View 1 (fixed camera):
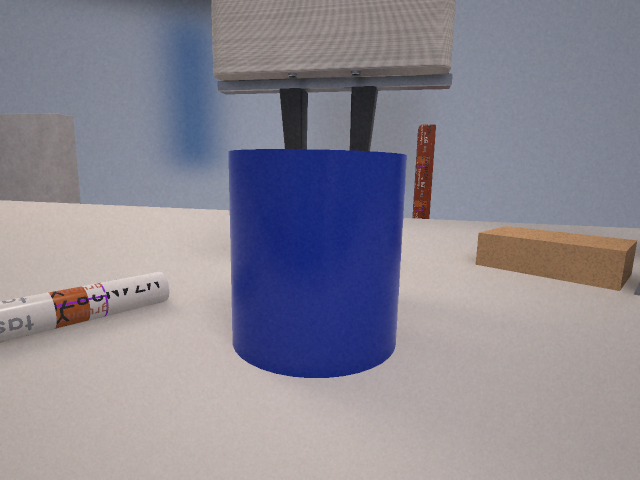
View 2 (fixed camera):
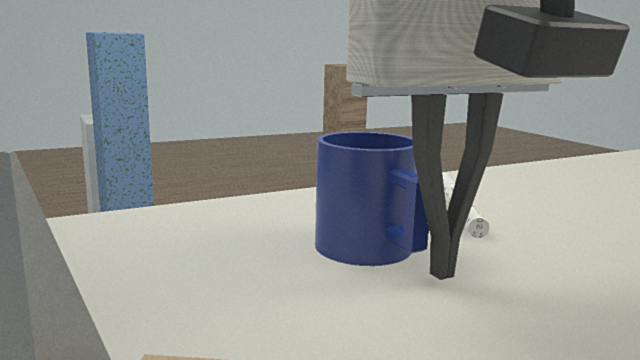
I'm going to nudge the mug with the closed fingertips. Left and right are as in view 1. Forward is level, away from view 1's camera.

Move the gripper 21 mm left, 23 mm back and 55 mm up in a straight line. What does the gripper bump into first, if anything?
The mug
